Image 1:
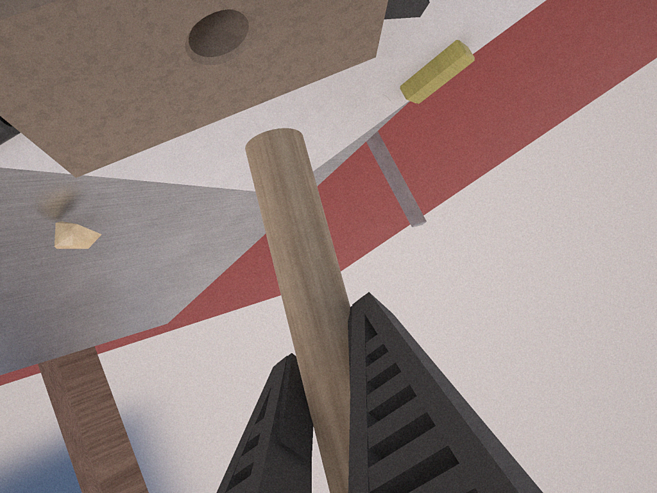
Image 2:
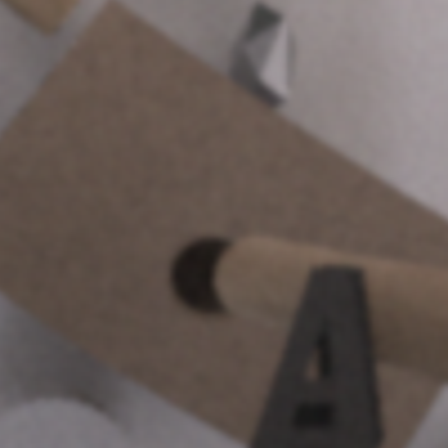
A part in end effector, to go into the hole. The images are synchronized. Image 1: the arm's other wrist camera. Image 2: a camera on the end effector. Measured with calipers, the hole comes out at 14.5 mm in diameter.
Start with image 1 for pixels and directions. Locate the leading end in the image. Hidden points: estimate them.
(274, 143)
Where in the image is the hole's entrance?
(221, 38)
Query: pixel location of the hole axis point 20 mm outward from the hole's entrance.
(256, 111)
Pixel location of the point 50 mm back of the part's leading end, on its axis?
(334, 371)
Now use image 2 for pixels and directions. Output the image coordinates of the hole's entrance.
(212, 275)
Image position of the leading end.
(255, 276)
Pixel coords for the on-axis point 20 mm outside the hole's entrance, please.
(241, 280)
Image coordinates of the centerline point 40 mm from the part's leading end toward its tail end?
(396, 314)
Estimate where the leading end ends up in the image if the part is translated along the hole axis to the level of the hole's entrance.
(213, 270)
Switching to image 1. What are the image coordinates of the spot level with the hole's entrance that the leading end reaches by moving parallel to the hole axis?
(223, 40)
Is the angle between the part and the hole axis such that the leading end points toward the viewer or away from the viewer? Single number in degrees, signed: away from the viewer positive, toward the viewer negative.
1
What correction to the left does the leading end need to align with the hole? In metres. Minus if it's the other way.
0.000
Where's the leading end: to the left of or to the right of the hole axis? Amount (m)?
0.000 m
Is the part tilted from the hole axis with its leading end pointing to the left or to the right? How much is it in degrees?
right, 11°
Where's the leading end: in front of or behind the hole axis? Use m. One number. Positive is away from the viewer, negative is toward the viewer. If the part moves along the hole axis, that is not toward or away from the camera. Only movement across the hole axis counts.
0.001
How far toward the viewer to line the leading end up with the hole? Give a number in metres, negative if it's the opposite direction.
0.001
